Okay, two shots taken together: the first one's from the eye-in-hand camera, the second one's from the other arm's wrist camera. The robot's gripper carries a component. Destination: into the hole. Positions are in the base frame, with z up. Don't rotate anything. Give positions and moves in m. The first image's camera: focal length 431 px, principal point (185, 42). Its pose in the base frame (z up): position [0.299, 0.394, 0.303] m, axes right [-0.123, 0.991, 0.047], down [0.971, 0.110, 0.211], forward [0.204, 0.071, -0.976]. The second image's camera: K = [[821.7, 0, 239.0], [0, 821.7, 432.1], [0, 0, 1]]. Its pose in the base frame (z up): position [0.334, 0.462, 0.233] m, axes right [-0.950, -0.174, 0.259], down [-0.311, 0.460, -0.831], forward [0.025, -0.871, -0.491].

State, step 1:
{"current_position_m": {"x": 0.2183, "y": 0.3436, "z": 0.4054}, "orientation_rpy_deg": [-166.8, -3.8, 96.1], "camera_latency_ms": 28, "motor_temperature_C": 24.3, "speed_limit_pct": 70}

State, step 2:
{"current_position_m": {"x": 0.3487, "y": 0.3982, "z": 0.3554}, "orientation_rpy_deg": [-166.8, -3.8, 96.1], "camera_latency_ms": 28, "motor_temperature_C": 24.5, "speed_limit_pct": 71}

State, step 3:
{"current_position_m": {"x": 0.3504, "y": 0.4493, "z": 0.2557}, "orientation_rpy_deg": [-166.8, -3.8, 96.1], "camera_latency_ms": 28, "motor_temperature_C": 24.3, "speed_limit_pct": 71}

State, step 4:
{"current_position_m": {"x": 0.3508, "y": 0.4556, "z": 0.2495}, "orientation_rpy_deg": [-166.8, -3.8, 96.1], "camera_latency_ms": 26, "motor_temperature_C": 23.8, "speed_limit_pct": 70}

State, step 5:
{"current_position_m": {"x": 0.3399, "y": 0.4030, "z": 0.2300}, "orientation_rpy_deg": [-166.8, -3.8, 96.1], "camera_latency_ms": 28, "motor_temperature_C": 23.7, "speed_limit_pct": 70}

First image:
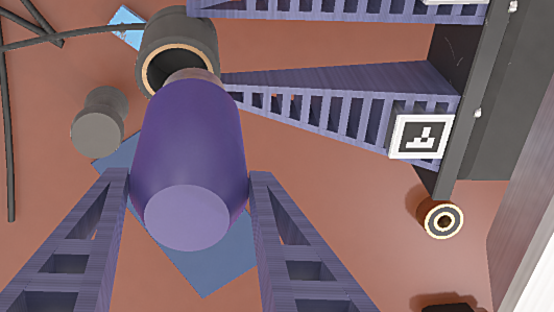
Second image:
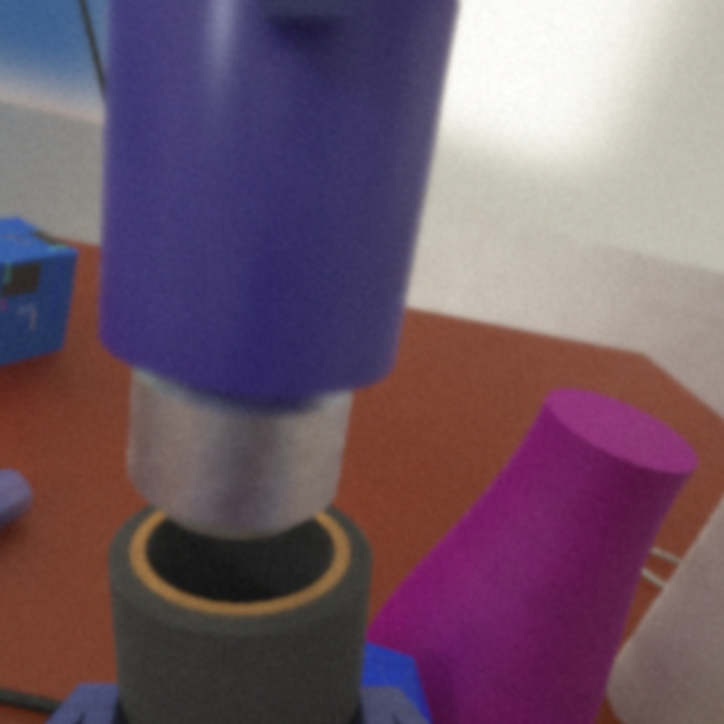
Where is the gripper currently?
{"x": 0.3399, "y": 0.4030, "z": 0.2300}
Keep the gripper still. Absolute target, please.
{"x": 0.3399, "y": 0.4030, "z": 0.2300}
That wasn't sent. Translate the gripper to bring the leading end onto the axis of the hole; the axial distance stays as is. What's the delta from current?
{"x": -0.0001, "y": -0.0047, "z": -0.0001}
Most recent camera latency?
28 ms
